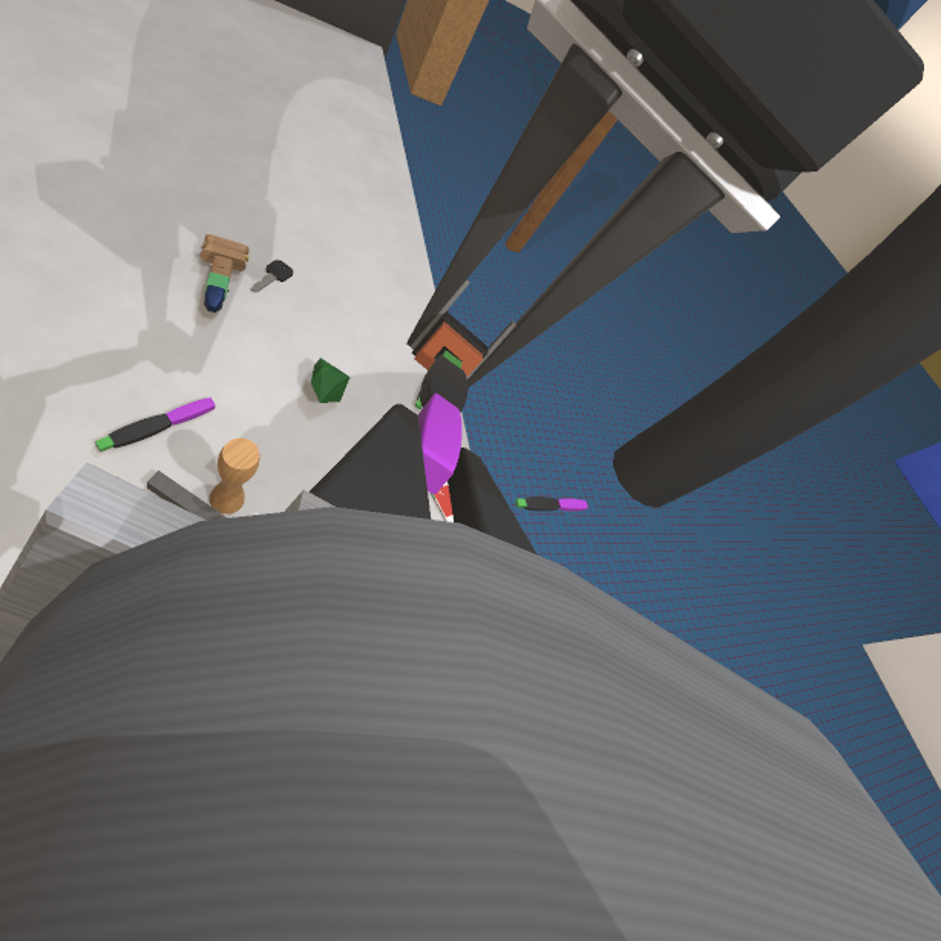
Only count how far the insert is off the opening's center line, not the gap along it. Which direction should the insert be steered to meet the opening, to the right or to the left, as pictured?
It should be steered to the left.
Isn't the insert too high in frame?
Yes
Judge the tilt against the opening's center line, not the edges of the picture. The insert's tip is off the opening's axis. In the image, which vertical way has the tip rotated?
Up
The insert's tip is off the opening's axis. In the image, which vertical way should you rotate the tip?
Down
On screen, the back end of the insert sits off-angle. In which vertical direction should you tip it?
Up
